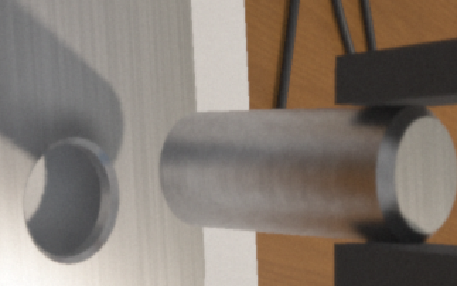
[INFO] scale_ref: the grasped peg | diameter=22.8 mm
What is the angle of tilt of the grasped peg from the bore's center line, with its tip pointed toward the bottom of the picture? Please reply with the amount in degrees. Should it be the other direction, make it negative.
1
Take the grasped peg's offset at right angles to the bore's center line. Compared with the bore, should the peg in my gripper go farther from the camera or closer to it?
It should go closer to the camera.
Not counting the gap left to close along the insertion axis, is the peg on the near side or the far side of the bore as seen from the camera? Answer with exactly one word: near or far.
far
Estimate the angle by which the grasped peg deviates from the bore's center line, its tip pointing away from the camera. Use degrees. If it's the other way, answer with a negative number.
2
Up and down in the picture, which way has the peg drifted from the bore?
Up
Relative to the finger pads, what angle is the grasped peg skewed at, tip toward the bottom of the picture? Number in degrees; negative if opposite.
-1
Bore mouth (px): x=73, y=200
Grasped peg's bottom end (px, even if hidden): x=193, y=168
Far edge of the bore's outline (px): x=114, y=203
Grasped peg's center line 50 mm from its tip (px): x=412, y=174
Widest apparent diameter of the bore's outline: 114 px
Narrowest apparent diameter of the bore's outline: 86 px
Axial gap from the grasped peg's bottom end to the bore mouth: 18.2 mm
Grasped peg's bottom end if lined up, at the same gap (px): x=136, y=207
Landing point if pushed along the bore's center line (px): x=130, y=165
